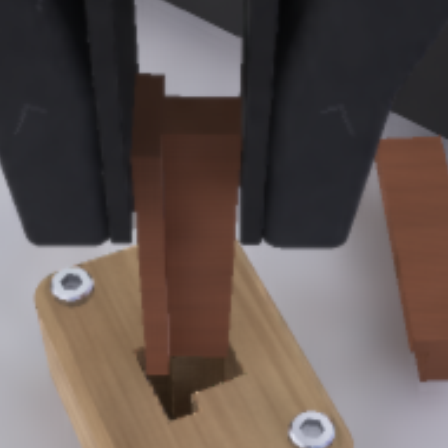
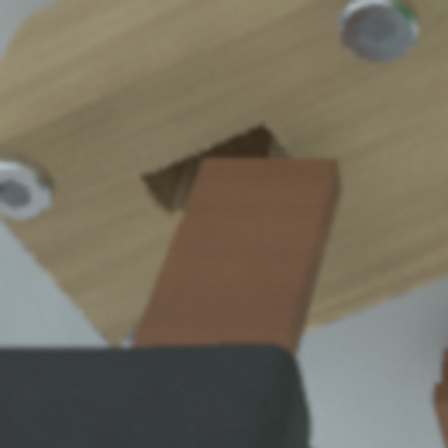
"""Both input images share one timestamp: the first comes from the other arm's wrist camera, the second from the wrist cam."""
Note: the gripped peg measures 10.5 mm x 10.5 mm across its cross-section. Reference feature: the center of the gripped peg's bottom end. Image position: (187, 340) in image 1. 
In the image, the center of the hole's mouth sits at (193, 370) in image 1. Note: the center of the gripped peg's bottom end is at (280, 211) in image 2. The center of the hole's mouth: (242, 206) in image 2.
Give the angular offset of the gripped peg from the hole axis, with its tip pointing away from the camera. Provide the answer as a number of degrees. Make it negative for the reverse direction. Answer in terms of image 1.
+4
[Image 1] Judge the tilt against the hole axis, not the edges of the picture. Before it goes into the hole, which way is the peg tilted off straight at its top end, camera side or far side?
Camera side
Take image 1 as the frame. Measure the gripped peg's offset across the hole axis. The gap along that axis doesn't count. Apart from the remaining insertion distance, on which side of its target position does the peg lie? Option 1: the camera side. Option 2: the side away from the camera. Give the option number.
2
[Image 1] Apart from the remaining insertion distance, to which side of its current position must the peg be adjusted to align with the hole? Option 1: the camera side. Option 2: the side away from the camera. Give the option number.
1
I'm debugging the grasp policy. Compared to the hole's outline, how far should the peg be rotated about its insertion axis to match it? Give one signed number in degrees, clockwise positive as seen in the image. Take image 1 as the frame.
-24°
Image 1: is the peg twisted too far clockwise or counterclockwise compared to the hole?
clockwise
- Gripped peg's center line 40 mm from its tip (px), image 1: (187, 117)
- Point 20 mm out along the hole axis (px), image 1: (193, 270)
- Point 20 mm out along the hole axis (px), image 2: (201, 379)
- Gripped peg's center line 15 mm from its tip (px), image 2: (239, 341)
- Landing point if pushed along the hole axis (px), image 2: (283, 197)
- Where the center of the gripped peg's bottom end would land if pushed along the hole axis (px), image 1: (188, 348)
